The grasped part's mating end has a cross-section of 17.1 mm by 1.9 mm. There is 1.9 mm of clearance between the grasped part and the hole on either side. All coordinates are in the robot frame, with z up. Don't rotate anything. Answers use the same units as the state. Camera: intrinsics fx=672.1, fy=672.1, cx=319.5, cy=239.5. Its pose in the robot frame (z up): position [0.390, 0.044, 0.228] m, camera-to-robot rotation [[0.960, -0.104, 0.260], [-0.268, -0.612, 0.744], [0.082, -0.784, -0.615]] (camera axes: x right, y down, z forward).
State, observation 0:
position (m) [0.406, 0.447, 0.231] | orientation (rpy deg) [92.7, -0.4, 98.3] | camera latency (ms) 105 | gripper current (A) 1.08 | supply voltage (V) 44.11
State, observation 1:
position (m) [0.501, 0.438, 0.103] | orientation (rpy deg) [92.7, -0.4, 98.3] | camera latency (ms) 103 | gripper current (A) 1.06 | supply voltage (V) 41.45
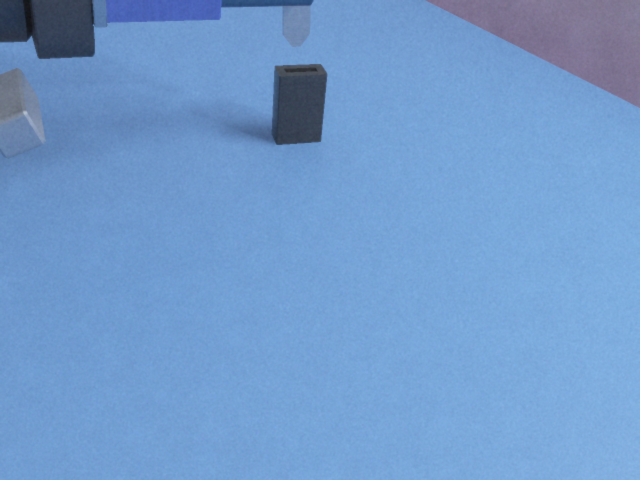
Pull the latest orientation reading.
[92.7, -0.4, 98.3]
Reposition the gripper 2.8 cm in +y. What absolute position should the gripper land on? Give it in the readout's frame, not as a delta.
[0.501, 0.466, 0.103]
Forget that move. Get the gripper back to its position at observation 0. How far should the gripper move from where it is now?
[-0.095, 0.009, 0.128]
